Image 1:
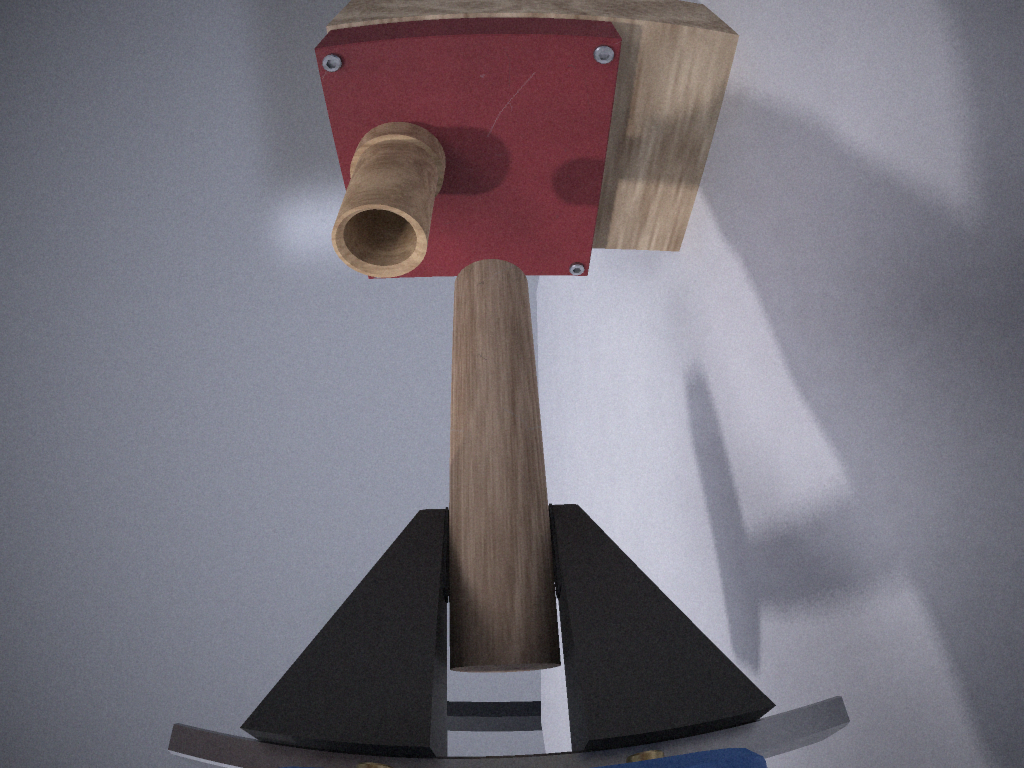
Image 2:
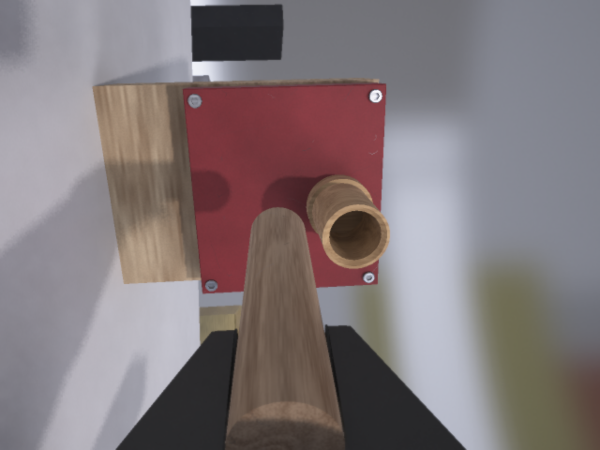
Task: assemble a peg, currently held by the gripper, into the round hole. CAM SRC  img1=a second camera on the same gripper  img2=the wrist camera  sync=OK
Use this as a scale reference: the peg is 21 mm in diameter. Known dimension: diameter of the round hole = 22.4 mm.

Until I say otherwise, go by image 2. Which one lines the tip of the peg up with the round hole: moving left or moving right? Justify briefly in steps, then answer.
Leading end at [278, 233], round hole at [356, 237]
Gap along the axis ≈ 11.5 mm
Pushed straight in, it lands at [276, 223]
Its miss has a component of 69.7 px left
Scale that way ≈ 2.42 px/mm
Offset = 69.7 / 2.42 = 28.8 mm
Answer: right
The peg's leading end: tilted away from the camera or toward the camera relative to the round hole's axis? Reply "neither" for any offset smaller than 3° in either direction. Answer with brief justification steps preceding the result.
Leading end at [278, 233]
50 mm back along its center line: [280, 300]
If it were straight, that would be at [285, 295]
The difference has a component of 3.0 px away from the camera
At about 3.2 px/mm, that's 3.0 / 3.2 = 0.9 mm
Its back end leans asin(0.9 / 50) = 1° that way, so its leading end points toward the camera
Answer: neither
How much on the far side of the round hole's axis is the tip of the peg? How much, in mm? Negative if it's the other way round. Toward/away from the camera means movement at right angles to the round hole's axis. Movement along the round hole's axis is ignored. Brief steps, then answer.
Image 2: leading end at [278, 233], round hole at [356, 237]
Image 1: leading end at [491, 286], round hole at [378, 243]
Let g be the gap along the axis, d the offset away from image 2's camera, and s the offset to the right in image 2
s ≈ -28.9 mm
In image 2 it looks -16.2 mm out along the axis: 0.41 g + 0.9 d + 0.17 s = -16.2
In image 1 it looks 4.7 mm out along the axis: 0.67 g - 0.58 d + 0.46 s = 4.7
Solving: g = 11.5 mm, d = -17.8 mm
Answer: -17.8
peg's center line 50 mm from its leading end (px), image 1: [496, 441]
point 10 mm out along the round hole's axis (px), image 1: [373, 266]
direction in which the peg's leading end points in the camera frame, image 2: [-0.04, -0.35, 0.94]
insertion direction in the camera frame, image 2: [-0.07, -0.32, 0.94]
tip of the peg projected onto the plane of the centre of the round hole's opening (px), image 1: [491, 259]
